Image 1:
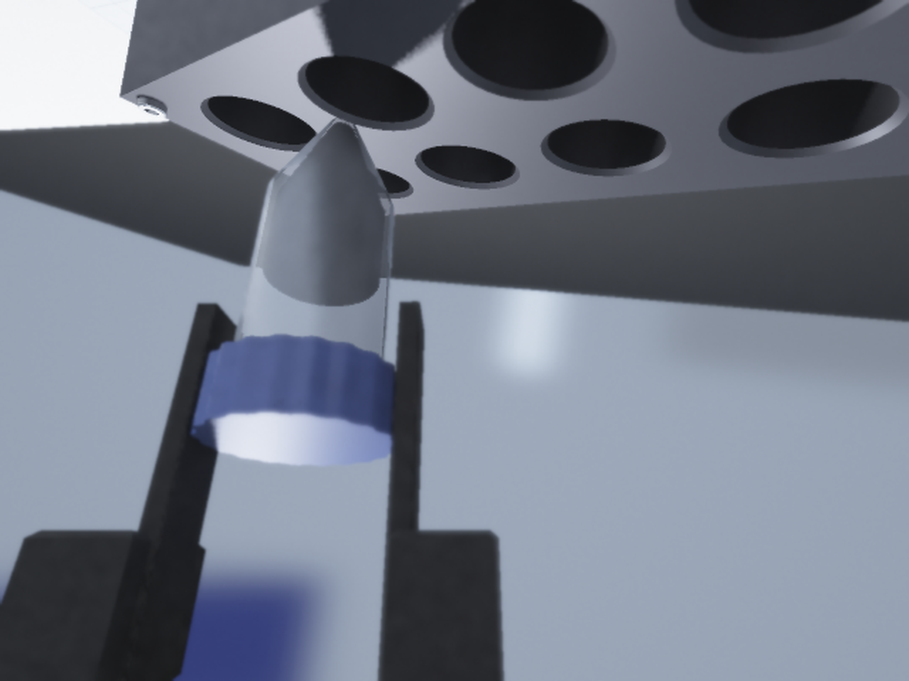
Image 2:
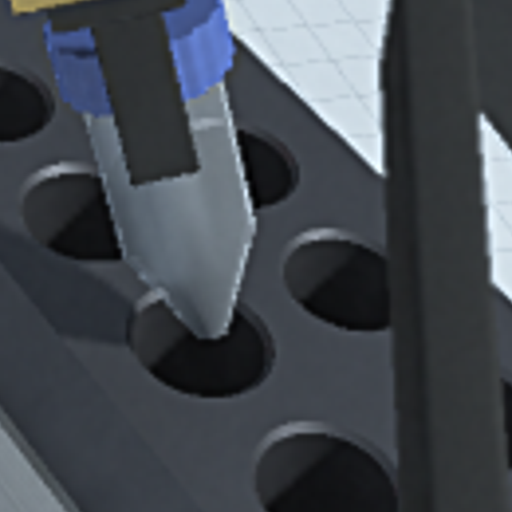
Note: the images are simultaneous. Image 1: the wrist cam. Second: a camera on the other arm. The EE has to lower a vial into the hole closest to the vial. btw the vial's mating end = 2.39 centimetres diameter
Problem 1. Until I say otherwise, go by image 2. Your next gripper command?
Tilt the vial's tail end 25 deg right, pivoting on its tip. Move the vial 1.3 mm left and 3.9 mm farther from the camera. Then slide it straight in.
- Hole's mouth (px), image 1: [367, 98]
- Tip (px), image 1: [343, 129]
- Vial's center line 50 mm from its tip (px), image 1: [313, 342]
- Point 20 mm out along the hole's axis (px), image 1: [352, 190]
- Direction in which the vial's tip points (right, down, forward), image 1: [0.00, -0.90, 0.45]
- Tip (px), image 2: [211, 329]
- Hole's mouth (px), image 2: [200, 339]
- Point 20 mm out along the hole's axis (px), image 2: [224, 263]
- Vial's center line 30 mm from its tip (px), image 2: [178, 195]
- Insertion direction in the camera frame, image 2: [-0.22, 0.77, 0.60]
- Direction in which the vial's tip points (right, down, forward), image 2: [0.20, 0.84, 0.51]
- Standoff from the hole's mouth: 7.3 mm
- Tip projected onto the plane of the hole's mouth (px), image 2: [202, 356]
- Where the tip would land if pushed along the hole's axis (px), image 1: [348, 95]

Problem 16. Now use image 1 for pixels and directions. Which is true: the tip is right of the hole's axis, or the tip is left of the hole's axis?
Left

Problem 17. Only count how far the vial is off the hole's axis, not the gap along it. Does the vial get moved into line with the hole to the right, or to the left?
right

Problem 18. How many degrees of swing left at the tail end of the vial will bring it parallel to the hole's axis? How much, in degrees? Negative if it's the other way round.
1
